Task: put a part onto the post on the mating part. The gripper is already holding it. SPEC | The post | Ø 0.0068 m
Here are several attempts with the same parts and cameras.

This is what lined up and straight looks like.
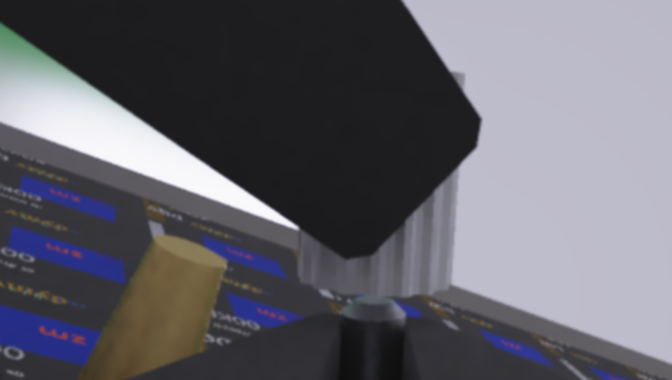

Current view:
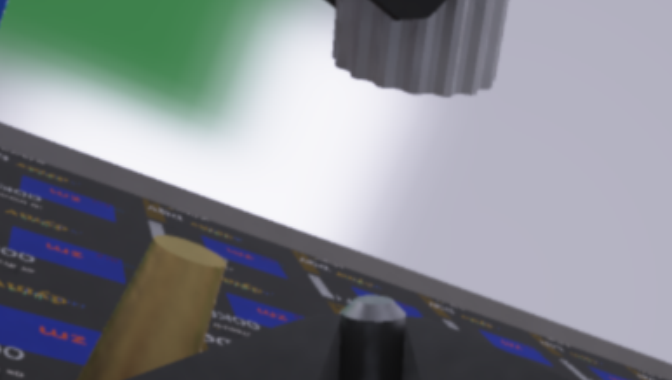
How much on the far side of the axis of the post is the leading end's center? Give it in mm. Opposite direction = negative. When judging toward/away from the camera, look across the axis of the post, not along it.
-2
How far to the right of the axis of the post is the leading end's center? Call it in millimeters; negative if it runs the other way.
3
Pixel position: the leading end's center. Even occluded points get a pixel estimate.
(414, 68)
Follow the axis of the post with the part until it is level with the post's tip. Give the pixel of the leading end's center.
(401, 306)
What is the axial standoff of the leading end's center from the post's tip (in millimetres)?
24 mm

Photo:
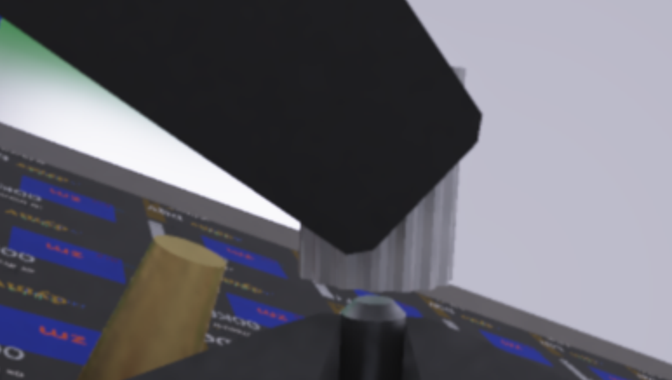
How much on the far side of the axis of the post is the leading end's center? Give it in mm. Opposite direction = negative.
0
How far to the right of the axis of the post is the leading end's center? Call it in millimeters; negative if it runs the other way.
0
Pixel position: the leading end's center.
(375, 275)
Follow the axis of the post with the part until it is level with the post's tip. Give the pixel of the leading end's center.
(374, 299)
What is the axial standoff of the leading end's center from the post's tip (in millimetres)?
3 mm
